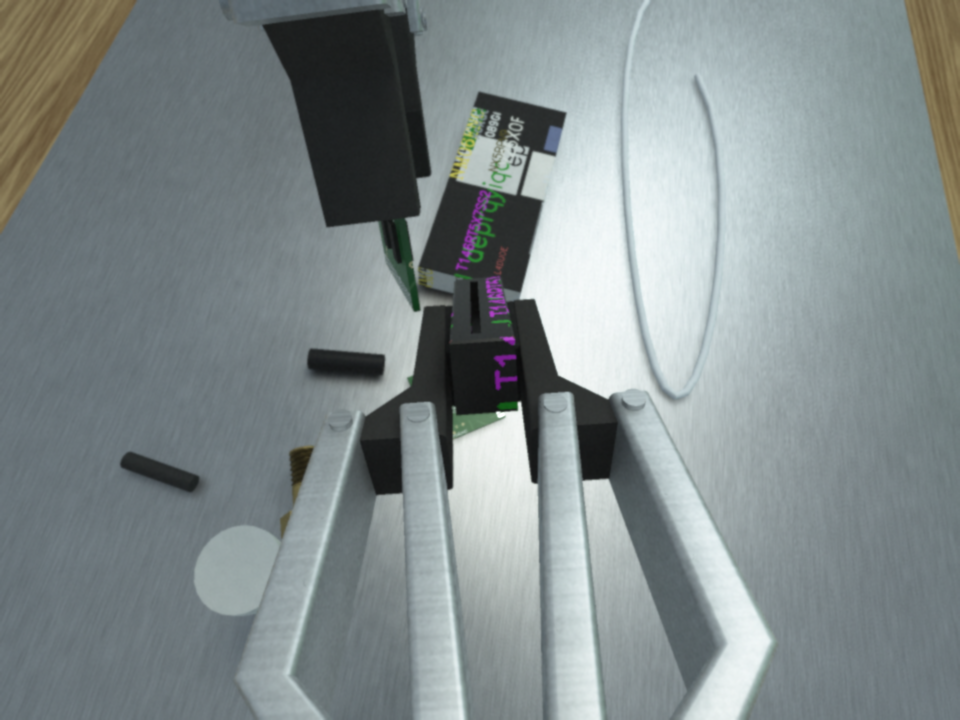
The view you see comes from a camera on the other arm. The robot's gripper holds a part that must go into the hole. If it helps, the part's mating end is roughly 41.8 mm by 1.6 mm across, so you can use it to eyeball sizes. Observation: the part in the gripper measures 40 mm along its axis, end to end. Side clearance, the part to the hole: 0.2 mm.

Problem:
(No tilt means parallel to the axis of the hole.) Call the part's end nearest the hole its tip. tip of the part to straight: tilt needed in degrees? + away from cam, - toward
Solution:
-4°
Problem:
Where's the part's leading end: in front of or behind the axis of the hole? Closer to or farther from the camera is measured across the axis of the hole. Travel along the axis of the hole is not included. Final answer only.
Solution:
Behind
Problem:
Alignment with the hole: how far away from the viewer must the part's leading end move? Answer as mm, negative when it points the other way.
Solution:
-13.4
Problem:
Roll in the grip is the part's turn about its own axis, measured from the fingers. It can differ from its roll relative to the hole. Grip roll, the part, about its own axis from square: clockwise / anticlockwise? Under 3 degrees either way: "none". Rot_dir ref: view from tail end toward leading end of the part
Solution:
Anticlockwise
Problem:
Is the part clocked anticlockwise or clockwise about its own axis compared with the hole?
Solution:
Anticlockwise
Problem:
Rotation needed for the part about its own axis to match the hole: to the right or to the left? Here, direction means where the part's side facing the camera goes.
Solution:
Left
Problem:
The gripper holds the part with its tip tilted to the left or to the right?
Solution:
The tip is tilted to the right.
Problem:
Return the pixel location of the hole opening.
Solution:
(474, 303)
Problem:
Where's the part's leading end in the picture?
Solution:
(401, 285)
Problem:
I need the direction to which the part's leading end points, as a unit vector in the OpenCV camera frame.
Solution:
[0.11, 0.89, 0.43]
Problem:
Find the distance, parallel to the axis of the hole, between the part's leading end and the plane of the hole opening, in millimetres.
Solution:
2.6 mm
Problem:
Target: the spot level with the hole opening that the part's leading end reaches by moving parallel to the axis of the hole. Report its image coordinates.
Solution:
(402, 295)
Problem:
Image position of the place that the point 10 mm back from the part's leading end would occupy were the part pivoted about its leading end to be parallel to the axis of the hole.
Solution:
(396, 245)
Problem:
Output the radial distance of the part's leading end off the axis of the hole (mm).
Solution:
21.7 mm
